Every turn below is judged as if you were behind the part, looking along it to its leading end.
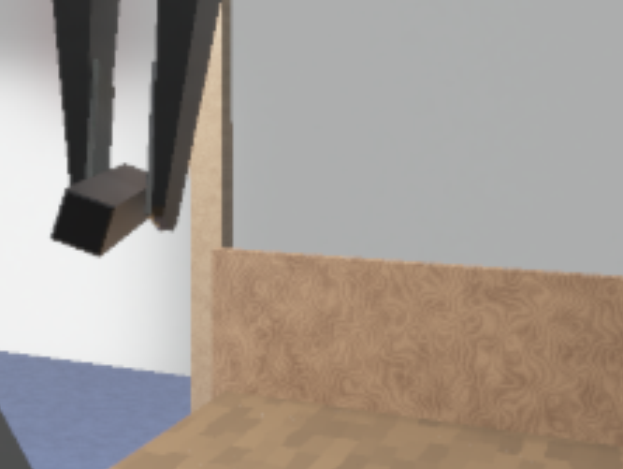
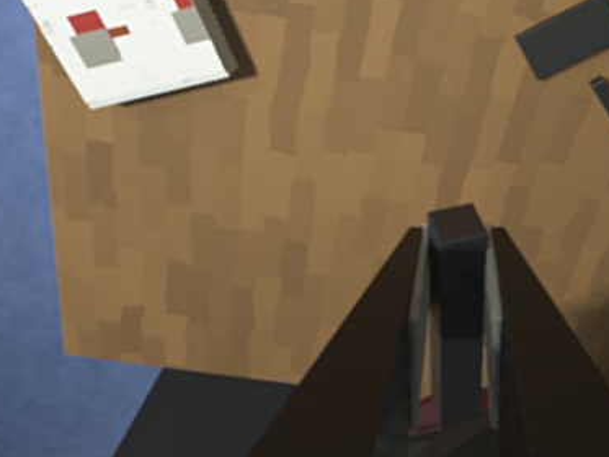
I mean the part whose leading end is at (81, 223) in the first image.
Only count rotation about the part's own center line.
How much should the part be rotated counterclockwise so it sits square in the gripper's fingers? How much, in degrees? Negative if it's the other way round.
-18
